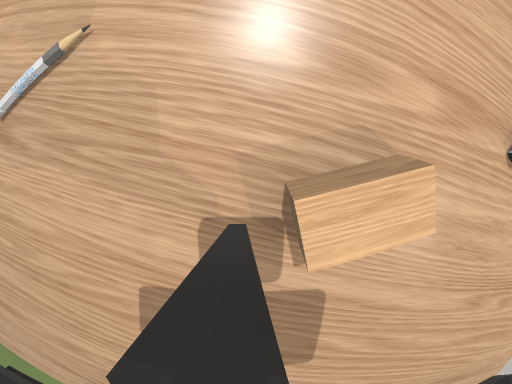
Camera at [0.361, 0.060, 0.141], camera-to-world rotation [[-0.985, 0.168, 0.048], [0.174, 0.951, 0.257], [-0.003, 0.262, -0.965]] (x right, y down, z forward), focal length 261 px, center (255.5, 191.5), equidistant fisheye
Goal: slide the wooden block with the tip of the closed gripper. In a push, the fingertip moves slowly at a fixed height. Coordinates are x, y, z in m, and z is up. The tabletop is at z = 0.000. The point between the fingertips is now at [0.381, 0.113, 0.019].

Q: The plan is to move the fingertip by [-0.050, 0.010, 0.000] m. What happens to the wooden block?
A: It slides, and turns counterclockwise by about 10° (seen from above).

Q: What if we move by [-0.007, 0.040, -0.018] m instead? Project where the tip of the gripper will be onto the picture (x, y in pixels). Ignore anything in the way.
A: [264, 277]

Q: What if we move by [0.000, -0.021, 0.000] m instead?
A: [229, 197]

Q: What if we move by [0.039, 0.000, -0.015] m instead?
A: [176, 233]
